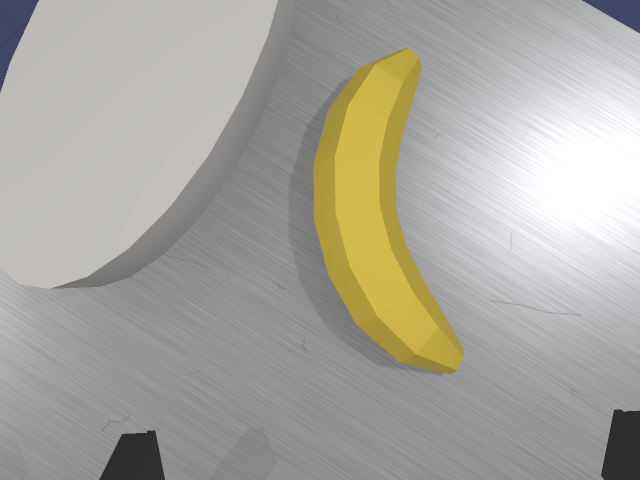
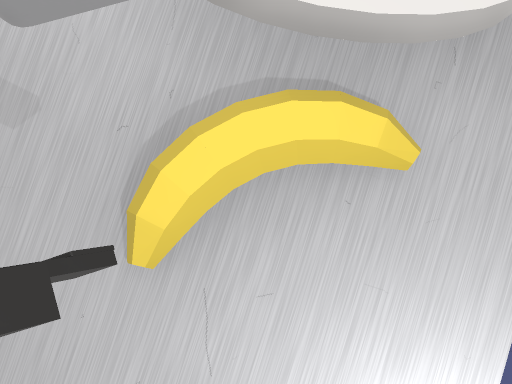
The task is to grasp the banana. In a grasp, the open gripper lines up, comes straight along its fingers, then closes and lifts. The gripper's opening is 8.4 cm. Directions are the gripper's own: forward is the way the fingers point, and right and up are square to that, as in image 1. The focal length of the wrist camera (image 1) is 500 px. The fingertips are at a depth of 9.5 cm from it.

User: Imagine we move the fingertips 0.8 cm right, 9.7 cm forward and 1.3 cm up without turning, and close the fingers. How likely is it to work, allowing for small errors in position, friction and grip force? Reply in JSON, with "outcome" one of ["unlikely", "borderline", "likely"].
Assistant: {"outcome": "unlikely"}

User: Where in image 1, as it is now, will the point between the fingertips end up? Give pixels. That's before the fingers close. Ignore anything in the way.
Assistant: (369, 223)

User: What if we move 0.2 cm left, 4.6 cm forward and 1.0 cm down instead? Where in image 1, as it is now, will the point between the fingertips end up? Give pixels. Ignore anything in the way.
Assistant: (356, 357)

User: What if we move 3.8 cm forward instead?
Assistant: (364, 343)
